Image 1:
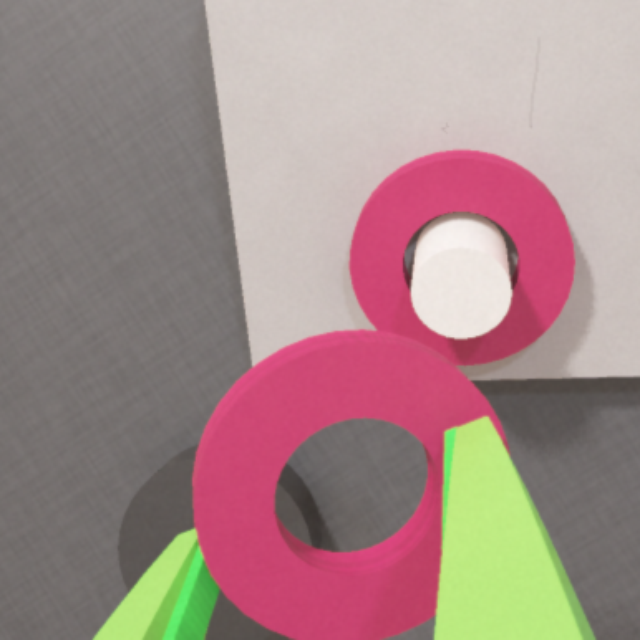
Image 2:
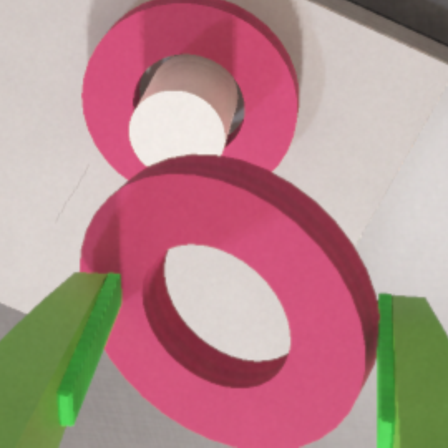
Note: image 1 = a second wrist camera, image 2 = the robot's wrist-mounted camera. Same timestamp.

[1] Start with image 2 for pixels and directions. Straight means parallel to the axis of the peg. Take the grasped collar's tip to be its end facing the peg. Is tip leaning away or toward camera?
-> toward

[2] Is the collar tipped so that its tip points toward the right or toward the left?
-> Its tip points toward the right.

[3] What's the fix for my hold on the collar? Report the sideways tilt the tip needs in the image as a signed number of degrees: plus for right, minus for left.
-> -17.9°

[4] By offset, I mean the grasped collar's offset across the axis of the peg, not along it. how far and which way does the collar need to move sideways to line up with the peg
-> 19.6 mm left
